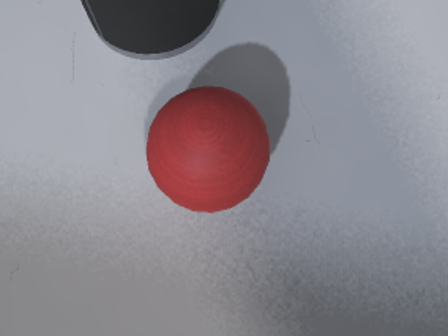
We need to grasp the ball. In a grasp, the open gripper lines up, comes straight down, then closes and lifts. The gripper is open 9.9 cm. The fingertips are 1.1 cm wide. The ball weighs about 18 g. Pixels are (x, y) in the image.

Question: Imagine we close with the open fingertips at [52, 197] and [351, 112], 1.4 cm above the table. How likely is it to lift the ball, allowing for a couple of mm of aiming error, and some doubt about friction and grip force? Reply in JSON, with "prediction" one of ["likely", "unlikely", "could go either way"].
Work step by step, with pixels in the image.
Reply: Way in: clear.
The fingers overlap it by 2.4 cm from their tips.
Width at the pads: 3.8 cm
Once gripped, the pads press on it head-on.
Weight: about 18 g
Center of mass: [208, 147], 0.0 cm horizontally from the middle of where it's gripped
The pads can hold that.
Answer: {"prediction": "likely"}
